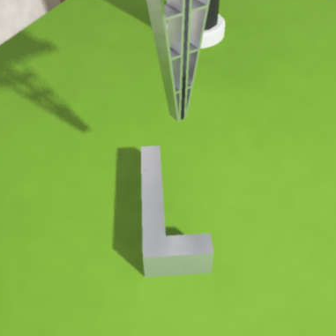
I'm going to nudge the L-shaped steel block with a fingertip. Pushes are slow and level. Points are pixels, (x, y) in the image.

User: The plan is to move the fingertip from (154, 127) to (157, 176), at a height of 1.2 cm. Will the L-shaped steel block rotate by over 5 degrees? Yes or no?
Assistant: No
